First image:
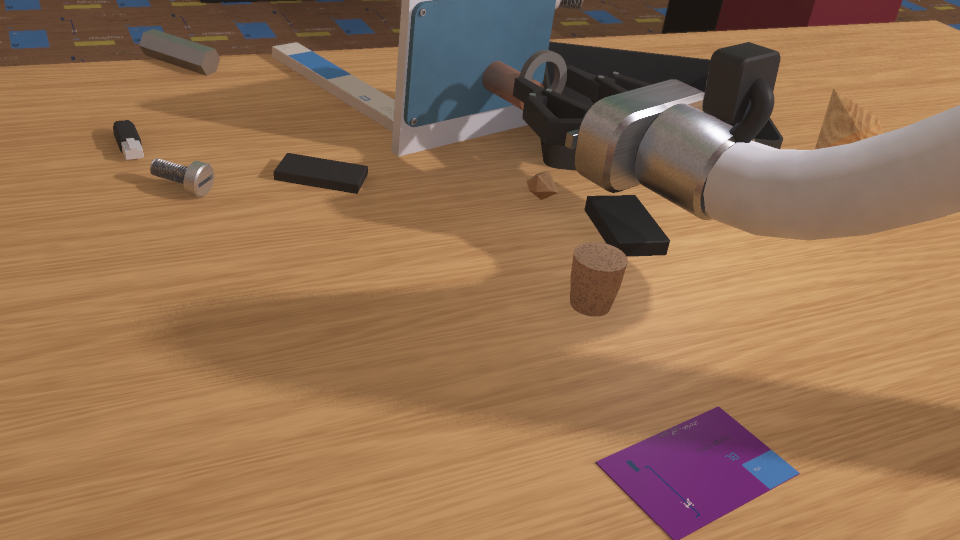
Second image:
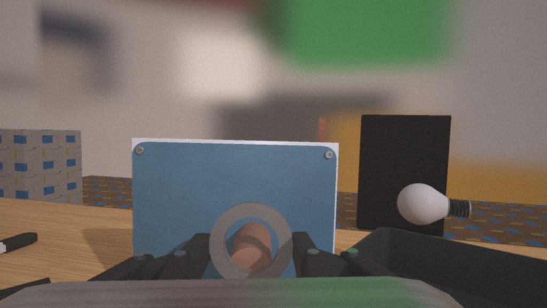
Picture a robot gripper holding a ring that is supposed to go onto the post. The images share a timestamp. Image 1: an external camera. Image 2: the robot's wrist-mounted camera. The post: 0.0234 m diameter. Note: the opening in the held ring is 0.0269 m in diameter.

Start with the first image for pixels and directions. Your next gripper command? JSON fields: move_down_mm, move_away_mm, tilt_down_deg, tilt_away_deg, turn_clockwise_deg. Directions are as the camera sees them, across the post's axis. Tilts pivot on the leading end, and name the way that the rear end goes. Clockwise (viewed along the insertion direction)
{"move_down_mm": 14.8, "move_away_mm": 6.7, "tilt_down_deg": 3, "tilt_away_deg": 6, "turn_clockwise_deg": 0}
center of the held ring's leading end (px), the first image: (540, 77)
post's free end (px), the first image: (532, 97)
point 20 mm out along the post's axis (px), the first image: (550, 107)
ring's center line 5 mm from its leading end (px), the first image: (544, 79)
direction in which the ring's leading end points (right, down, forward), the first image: [-0.59, -0.42, 0.69]
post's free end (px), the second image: (249, 269)
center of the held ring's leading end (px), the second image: (252, 241)
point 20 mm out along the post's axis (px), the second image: (246, 290)
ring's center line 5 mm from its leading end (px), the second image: (251, 244)
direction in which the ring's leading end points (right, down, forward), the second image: [0.04, 0.03, 1.00]
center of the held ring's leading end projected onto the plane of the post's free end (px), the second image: (252, 239)
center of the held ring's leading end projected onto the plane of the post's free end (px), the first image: (537, 76)
